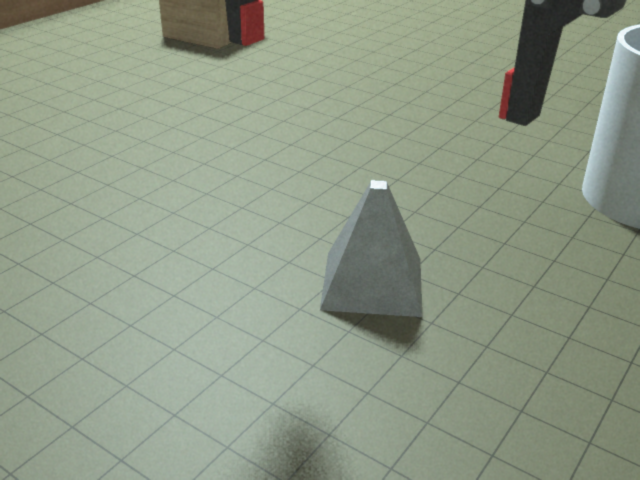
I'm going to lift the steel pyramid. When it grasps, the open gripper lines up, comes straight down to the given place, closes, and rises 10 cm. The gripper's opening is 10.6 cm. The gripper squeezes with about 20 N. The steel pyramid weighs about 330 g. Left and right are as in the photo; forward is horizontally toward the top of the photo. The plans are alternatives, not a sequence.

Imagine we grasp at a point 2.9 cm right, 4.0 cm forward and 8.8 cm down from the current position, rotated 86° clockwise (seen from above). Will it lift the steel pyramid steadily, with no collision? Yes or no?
No

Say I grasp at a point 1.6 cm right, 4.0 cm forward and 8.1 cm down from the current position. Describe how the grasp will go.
It slips out as the fingers close.
